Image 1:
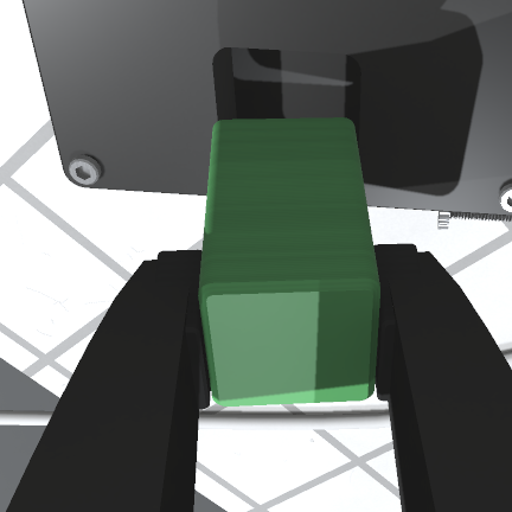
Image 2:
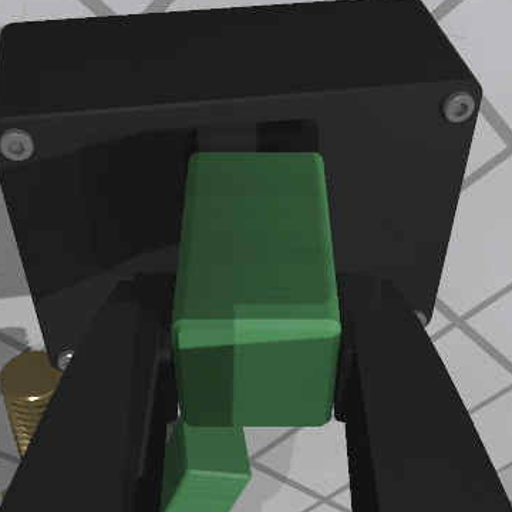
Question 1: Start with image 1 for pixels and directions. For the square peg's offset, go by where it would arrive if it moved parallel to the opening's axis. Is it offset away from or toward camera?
Away
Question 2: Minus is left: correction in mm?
-2.5 mm
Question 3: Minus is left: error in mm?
2.5 mm
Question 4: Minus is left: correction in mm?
-2.5 mm
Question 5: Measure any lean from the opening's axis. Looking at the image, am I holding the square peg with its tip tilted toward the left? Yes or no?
Yes
